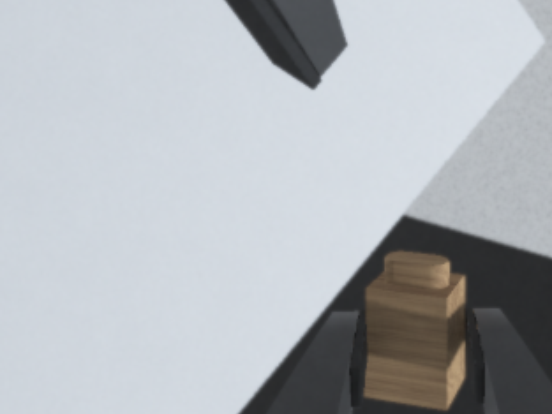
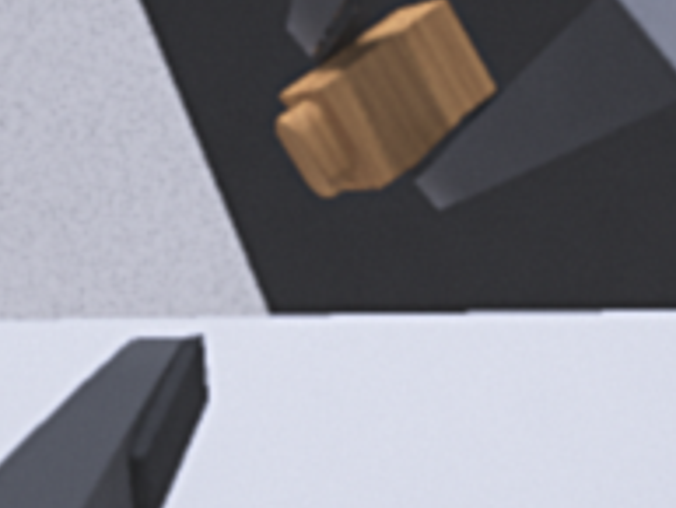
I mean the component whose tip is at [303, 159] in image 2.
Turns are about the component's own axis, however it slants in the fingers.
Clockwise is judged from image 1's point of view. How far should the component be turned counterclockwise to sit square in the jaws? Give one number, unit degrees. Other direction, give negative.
19

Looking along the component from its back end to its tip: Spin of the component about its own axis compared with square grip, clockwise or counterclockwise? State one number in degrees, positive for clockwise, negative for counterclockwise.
-19

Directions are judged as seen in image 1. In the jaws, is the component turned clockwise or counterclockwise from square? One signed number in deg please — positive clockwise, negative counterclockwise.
19

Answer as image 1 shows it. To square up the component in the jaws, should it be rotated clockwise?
no
